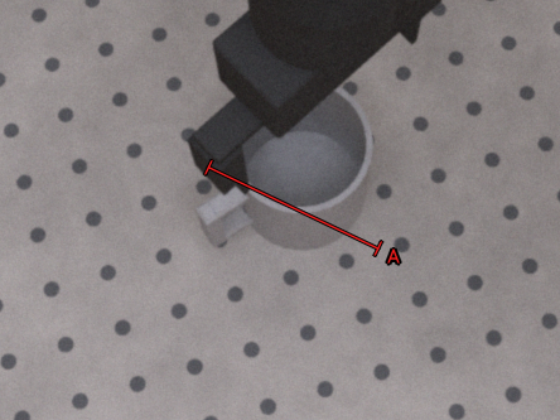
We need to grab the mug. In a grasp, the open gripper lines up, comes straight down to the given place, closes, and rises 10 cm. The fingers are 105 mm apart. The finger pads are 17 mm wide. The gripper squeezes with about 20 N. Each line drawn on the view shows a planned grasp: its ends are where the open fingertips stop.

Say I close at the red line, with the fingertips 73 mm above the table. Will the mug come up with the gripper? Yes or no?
Yes
